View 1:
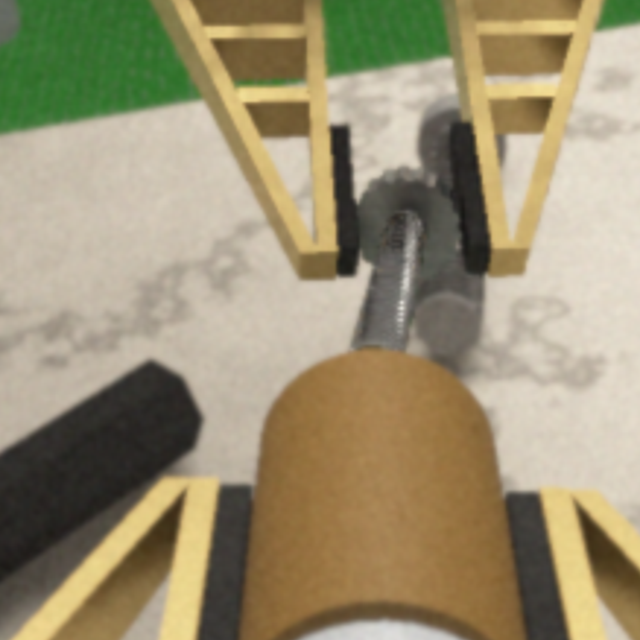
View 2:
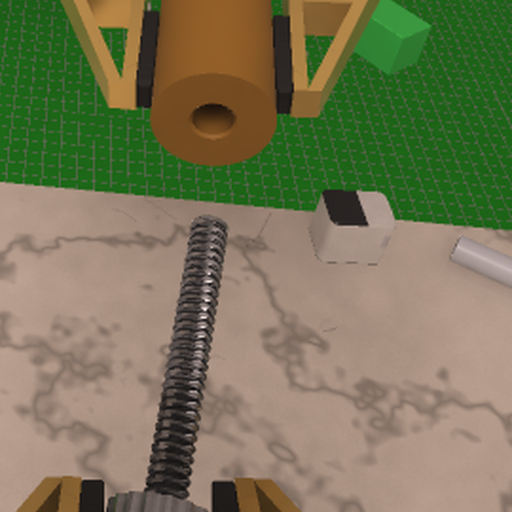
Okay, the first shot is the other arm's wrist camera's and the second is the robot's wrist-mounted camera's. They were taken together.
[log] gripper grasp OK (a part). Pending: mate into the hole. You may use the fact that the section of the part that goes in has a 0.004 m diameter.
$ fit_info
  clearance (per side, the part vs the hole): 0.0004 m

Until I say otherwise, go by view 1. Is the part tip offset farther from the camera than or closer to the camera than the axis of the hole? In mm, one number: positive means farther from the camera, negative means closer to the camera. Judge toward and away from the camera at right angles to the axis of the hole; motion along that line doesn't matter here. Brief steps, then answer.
View 1: tip at (373, 368), hole at (377, 456)
View 2: tip at (210, 225), hole at (213, 121)
Let g be the gap along the axis, d the offset away from view 1's camera, and s the offset to the right in view 1
s ≈ -0.1 mm
In view 1 it looks 5.6 mm out along the axis: 0.55 g - 0.83 d = 5.6
In view 2 it looks 10.8 mm out along the axis: 0.68 g + 0.73 d - 0.04 s = 10.8
Solving: g = 13.5 mm, d = 2.2 mm
Answer: +2.2
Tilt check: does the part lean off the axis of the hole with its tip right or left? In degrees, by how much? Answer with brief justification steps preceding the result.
Tip at (373, 368)
30 mm back along its center line: (406, 229)
If it were straight, that would be at (369, 186)
The difference has a component of 36.6 px right
At about 11.43 px/mm, that's 36.6 / 11.43 = 3.2 mm
Its back end leans asin(3.2 / 30) = 6° that way, so its tip points left
Answer: 6° left
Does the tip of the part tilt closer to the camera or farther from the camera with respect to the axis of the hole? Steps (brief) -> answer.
Tip at (373, 368)
30 mm back along its center line: (406, 229)
If it were straight, that would be at (369, 186)
The difference has a component of 40.9 px farther from the camera
At about 10.54 px/mm, that's 40.9 / 10.54 = 3.9 mm
Its back end leans asin(3.9 / 30) = 7° that way, so its tip points closer to the camera
Answer: closer
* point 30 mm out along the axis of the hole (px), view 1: (371, 232)
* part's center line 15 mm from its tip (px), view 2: (188, 356)
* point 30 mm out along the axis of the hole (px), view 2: (207, 347)
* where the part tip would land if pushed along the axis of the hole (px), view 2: (212, 135)
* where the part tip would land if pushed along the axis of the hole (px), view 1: (376, 488)
